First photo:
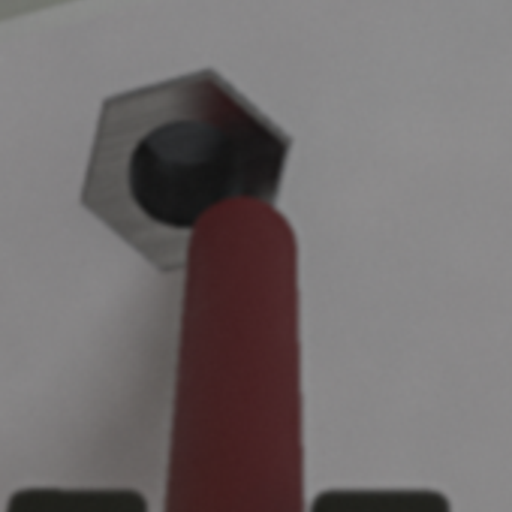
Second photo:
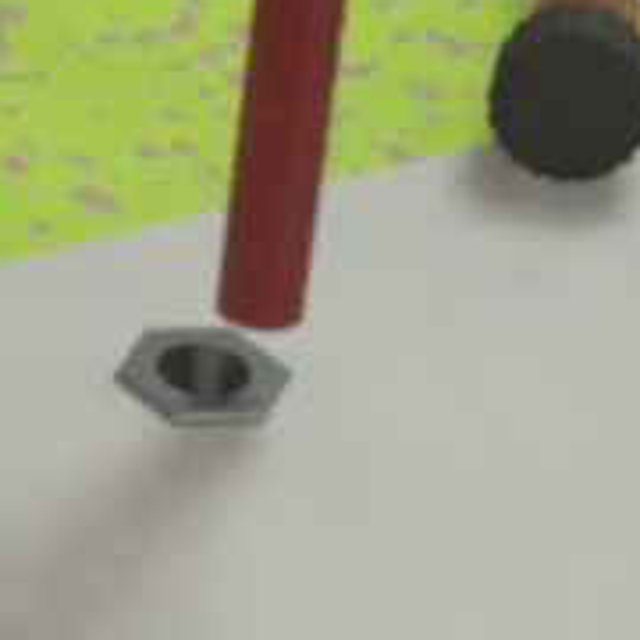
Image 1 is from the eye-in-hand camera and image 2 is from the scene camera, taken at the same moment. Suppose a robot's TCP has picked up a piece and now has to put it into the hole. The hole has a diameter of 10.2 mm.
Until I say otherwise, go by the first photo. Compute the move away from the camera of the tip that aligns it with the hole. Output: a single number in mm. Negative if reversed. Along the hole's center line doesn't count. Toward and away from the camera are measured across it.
-3
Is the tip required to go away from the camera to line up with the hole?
No
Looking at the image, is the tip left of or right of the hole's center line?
Right
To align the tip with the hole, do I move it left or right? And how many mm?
Left, 5 mm
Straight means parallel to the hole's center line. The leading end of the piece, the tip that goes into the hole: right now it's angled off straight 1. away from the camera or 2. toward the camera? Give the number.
1
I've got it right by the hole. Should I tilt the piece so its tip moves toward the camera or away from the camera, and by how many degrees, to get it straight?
Tip toward the camera, 5°
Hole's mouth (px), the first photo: (186, 174)
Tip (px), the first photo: (242, 250)
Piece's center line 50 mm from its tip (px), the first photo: (235, 498)
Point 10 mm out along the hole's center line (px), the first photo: (183, 221)
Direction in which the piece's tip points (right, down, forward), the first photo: [-0.01, -0.19, 0.98]
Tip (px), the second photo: (259, 310)
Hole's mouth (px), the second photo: (203, 369)
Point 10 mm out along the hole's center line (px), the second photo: (214, 288)
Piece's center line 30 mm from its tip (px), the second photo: (295, 36)
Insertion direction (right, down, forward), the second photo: [-0.10, 0.78, 0.62]
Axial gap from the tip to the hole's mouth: 10 mm
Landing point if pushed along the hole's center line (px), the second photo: (247, 390)
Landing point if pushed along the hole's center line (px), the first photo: (242, 204)
